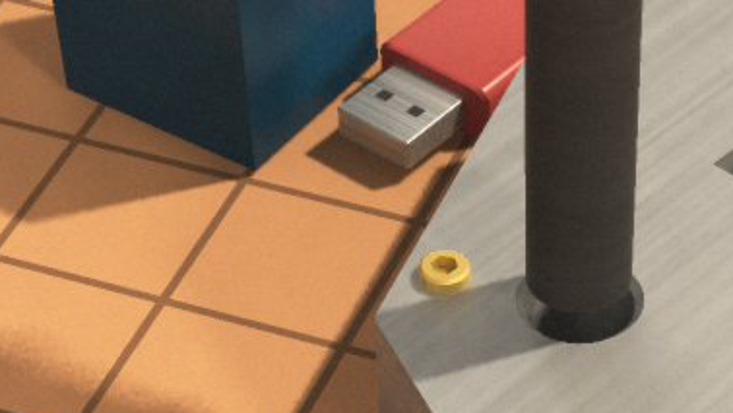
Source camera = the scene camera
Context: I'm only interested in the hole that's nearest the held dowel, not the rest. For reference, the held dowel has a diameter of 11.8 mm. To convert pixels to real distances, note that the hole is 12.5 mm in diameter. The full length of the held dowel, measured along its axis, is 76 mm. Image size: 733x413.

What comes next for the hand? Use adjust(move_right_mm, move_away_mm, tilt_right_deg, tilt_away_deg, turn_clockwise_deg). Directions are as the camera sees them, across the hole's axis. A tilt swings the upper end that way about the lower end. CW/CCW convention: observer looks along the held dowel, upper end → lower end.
adjust(0.2, 0.0, 0, 0, 0)
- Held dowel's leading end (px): (578, 275)
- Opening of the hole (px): (579, 298)
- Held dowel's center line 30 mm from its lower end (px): (582, 57)
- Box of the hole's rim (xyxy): [524, 261, 635, 337]
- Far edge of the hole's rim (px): (580, 261)
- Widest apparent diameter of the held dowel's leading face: 106 px
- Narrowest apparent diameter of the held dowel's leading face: 72 px
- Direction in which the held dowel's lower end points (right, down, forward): [0.03, 0.67, 0.74]
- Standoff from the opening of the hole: 3 mm
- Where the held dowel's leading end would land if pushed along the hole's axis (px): (578, 298)
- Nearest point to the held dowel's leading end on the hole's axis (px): (580, 276)
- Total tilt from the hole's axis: 0 degrees
